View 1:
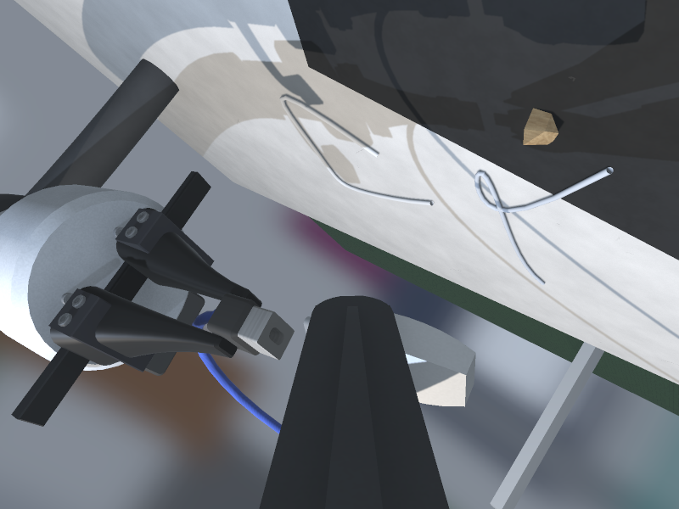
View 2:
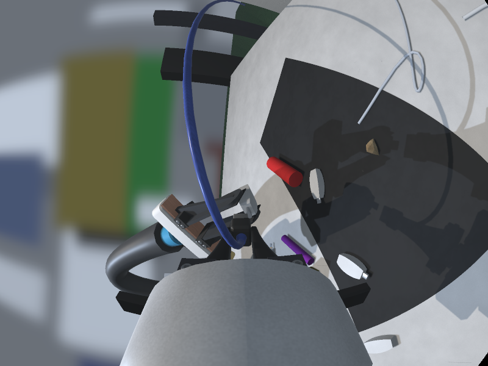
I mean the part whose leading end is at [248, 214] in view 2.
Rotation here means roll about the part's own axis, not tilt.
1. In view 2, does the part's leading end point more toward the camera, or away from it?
toward

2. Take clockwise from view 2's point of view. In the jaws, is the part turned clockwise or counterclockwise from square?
clockwise

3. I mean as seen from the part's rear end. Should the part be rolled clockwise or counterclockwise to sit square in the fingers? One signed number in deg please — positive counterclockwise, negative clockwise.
-15

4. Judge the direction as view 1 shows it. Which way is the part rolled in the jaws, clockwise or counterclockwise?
counterclockwise
